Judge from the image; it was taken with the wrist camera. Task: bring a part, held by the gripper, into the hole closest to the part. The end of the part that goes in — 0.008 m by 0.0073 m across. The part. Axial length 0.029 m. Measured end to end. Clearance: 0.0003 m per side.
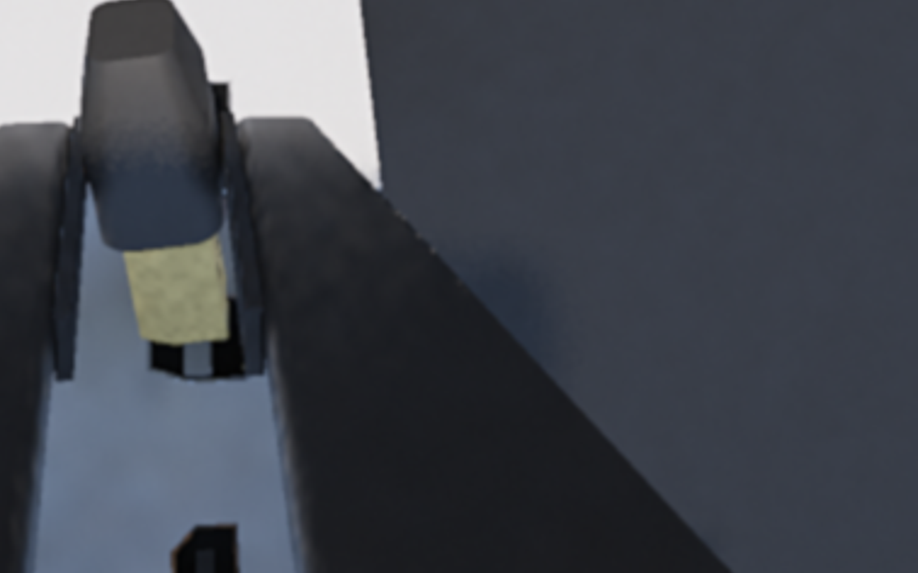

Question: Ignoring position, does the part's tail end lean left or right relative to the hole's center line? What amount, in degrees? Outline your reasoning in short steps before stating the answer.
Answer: Tip at [184, 313]
20 mm back along its center line: [148, 122]
If it were straight, that would be at [176, 155]
The difference has a component of 26.9 px left
At about 12.62 px/mm, that's 26.9 / 12.62 = 2.1 mm
Its tail end leans asin(2.1 / 20) = 6° that way, so its tip points right
Answer: Left, 6 degrees

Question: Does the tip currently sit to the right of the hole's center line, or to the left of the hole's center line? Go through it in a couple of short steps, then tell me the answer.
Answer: Tip at [184, 313], hole at [196, 338]
Gap along the axis ≈ 3.0 mm
Pushed straight in, it lands at [185, 335]
Its miss has a component of 11.2 px left
Scale that way ≈ 11.69 px/mm
Offset = 11.2 / 11.69 = 1.0 mm
Answer: Left

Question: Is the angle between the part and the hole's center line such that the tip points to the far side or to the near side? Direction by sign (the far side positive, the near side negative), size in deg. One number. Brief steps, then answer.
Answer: If it were straight, the part would be seen about 38° from end-on
It's seen about 51° from end-on
Its tail end leans 51 - 38 = 13° to the far side, so its tip points to the near side
Answer: -13

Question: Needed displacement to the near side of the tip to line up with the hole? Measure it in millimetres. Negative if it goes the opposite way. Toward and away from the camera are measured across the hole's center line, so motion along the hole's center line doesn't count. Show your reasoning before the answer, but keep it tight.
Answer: Tip at [184, 313], hole at [196, 338]
Gap along the axis ≈ 3.0 mm
Pushed straight in, it lands at [185, 335]
Its miss has a component of 3.8 px to the far side
Scale that way ≈ 9.41 px/mm
Offset = 3.8 / 9.41 = 0.4 mm
Answer: 0.4

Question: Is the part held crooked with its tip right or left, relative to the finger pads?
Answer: Right

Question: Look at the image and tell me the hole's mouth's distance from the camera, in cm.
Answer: 19.3 cm

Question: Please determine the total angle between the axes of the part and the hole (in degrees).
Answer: 14 degrees
